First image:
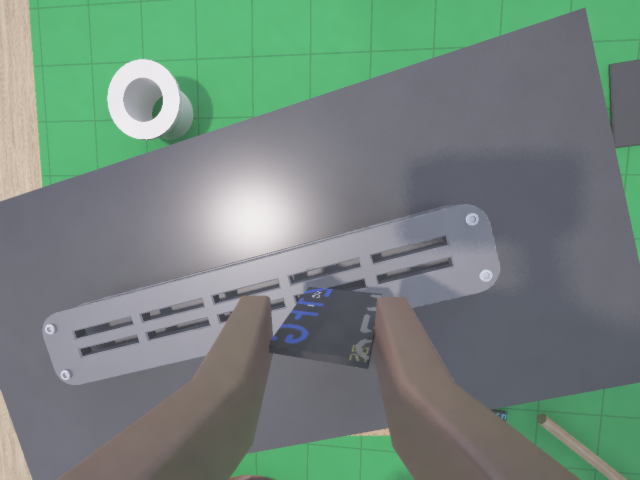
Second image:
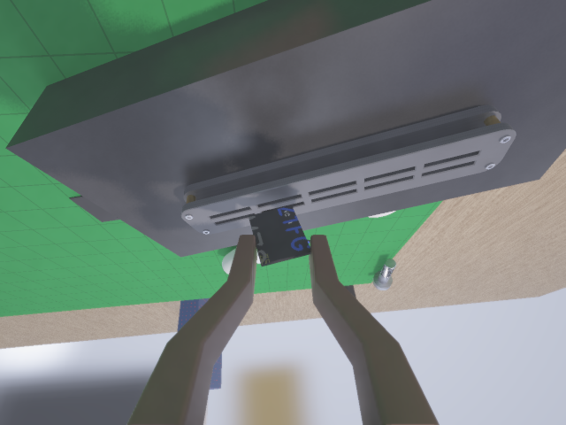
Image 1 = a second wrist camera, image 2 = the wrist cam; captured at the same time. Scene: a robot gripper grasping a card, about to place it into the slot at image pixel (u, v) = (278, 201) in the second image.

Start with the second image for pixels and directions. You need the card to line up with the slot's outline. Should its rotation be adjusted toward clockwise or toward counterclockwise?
It should be adjusted toward counterclockwise.
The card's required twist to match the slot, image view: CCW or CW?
CCW
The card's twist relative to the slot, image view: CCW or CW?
CW
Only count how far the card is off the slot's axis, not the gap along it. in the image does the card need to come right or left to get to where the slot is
right
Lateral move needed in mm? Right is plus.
5 mm
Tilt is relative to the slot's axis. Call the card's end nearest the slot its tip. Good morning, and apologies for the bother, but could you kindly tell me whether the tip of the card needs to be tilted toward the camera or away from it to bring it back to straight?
Toward
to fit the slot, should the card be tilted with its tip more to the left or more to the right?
right
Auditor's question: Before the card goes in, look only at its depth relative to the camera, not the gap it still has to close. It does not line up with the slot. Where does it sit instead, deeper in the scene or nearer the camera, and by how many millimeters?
Deeper in the scene, 1 mm
